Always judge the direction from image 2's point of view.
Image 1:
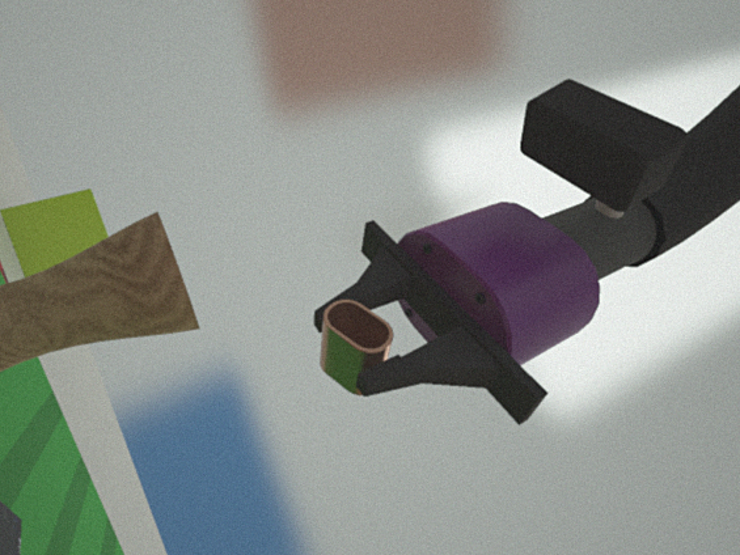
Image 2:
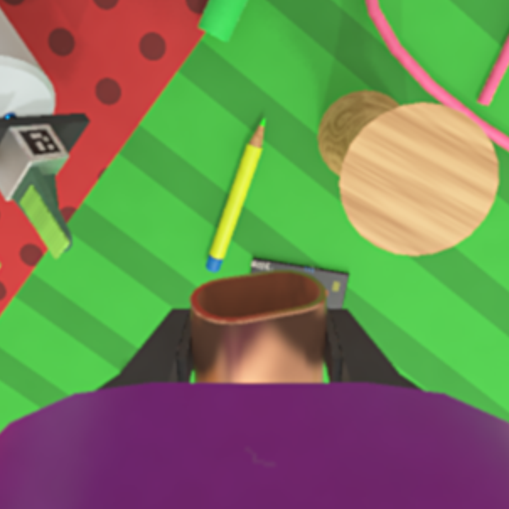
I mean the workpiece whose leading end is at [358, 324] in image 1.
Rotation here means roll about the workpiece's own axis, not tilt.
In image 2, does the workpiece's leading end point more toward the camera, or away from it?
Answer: Toward
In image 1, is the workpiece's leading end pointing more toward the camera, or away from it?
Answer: Toward
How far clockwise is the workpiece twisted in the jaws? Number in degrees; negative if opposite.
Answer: -18.6
